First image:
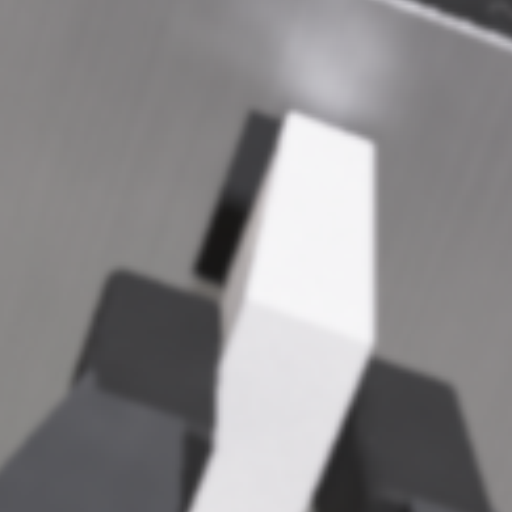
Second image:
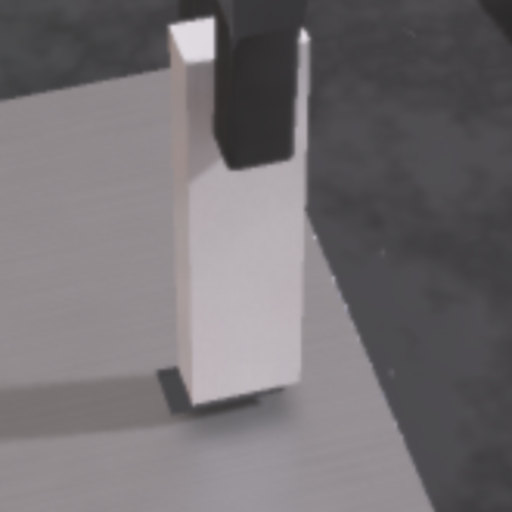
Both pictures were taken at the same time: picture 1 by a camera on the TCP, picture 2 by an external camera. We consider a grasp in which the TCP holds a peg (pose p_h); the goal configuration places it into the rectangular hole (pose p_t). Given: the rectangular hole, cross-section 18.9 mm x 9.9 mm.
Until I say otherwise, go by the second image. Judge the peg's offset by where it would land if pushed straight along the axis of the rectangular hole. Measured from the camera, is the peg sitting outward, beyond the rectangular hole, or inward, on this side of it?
Inward
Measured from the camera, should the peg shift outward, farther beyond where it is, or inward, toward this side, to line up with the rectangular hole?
Outward
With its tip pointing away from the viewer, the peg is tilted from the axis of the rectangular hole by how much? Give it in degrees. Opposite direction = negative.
-3
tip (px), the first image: (299, 210)
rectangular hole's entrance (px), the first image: (263, 210)
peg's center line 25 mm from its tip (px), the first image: (289, 275)
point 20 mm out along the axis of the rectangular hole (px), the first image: (260, 262)
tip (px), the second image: (238, 374)
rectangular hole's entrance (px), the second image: (219, 380)
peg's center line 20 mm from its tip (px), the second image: (238, 281)
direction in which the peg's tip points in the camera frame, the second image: [0.02, 0.59, 0.80]
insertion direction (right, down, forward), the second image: [0.01, 0.56, 0.83]
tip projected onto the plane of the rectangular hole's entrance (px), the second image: (238, 392)
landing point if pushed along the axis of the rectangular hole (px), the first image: (299, 200)
